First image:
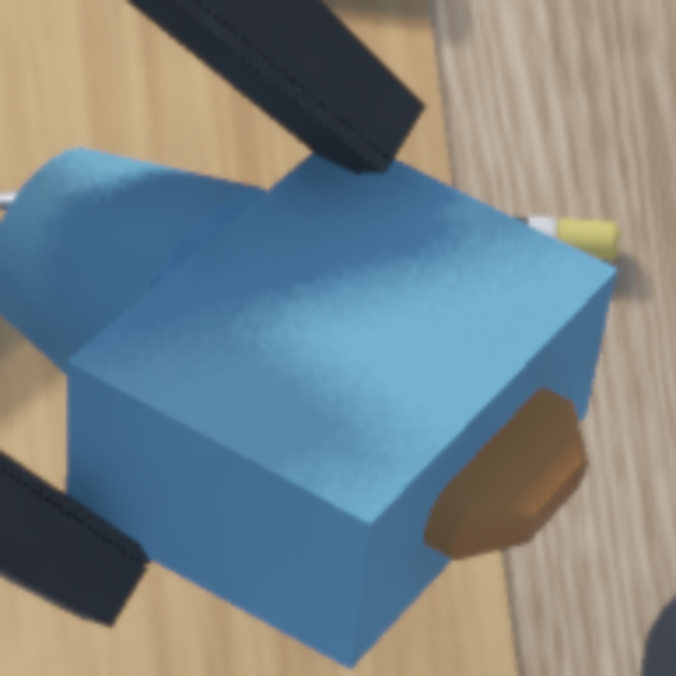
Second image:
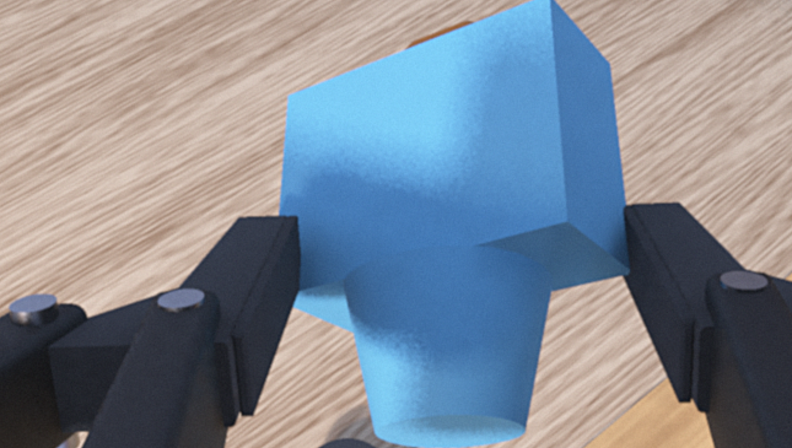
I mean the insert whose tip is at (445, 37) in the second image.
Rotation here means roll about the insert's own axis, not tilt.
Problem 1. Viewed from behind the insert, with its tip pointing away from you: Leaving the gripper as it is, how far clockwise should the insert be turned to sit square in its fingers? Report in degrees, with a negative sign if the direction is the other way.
31

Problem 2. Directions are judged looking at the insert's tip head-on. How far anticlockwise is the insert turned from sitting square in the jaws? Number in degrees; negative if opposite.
-31

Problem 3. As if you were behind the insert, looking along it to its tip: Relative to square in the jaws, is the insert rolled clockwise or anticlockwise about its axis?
anticlockwise

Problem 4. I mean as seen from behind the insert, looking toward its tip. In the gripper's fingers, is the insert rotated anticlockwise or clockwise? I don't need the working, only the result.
anticlockwise
